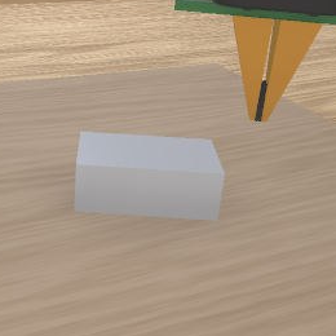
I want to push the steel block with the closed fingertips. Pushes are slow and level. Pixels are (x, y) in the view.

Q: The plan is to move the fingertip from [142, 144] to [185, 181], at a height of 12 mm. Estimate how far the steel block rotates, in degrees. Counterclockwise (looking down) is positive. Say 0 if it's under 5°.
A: -36
